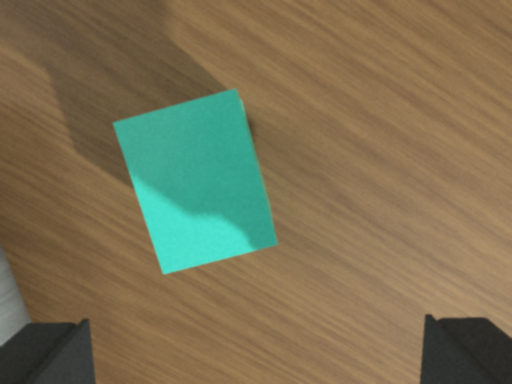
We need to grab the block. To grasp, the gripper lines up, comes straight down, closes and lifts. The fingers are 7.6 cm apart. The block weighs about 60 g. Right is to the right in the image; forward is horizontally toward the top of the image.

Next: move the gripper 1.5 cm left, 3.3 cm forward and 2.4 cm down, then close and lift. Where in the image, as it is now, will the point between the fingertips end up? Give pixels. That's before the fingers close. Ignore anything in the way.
(202, 194)

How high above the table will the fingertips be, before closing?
4.2 cm

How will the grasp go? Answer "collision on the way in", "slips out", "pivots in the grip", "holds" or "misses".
holds
